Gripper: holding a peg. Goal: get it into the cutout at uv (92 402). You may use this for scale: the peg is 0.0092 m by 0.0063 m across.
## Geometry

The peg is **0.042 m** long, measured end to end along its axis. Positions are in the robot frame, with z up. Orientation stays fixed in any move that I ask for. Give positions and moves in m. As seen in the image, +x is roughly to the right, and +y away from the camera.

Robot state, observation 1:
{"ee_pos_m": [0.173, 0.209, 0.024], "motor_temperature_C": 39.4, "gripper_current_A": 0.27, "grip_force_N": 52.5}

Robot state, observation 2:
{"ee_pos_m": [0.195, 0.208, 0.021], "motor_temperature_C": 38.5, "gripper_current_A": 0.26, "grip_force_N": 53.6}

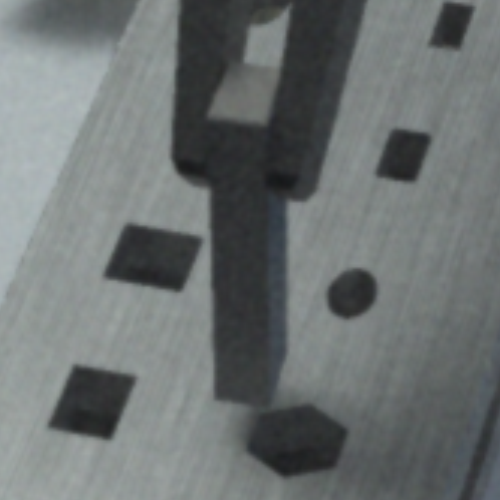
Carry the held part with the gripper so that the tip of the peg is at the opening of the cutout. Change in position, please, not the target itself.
[-0.018, 0.000, -0.004]
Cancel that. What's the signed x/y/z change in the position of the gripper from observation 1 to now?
[0.022, -0.001, -0.003]
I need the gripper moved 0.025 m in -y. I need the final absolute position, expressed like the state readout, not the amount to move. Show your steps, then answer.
Now at [0.195, 0.208, 0.021]
Move by [0.000, -0.025, 0.000]
x: 0.195 + 0.000 = 0.195
y: 0.208 - 0.025 = 0.183
z: 0.021 + 0.000 = 0.021
=> [0.195, 0.183, 0.021]
